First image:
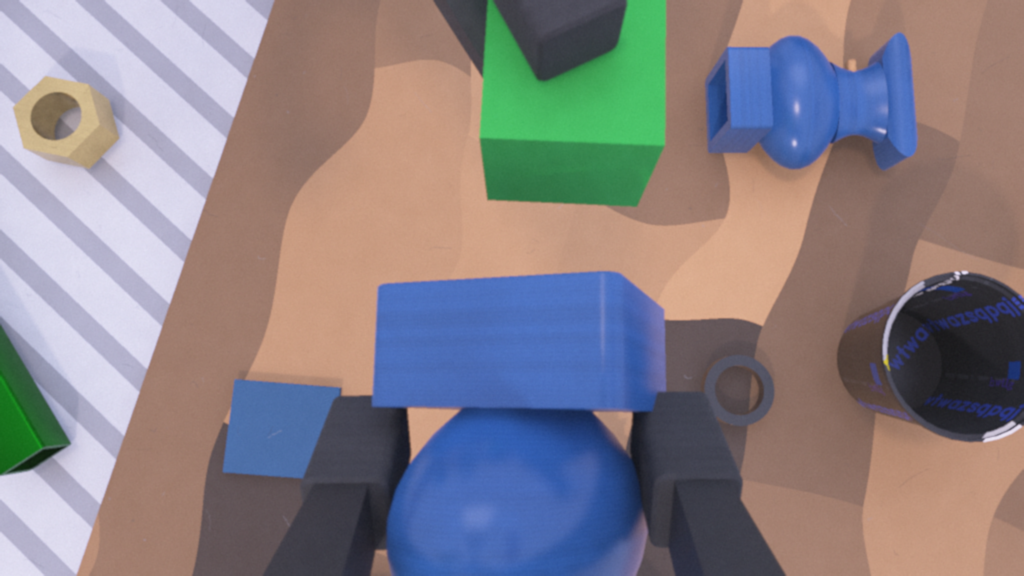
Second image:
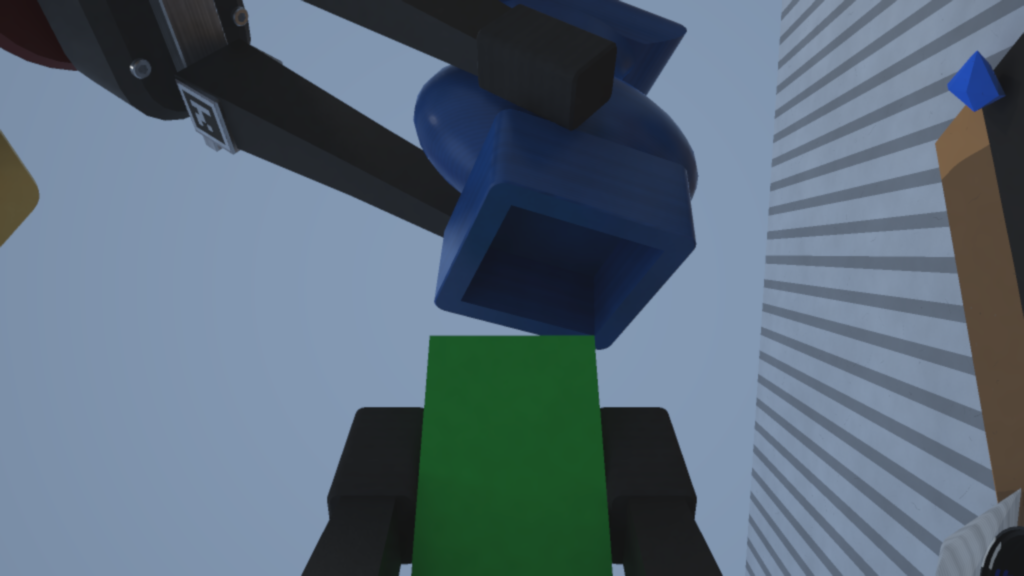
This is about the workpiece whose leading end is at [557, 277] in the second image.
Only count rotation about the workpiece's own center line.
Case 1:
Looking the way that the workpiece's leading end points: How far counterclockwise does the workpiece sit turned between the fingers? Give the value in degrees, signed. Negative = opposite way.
20
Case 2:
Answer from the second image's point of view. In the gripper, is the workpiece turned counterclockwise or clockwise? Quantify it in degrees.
Clockwise, 20°
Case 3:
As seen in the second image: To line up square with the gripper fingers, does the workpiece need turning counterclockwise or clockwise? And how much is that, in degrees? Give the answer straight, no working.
Counterclockwise, 20°
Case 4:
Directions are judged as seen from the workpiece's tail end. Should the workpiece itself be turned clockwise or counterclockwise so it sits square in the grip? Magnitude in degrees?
Clockwise, 20°
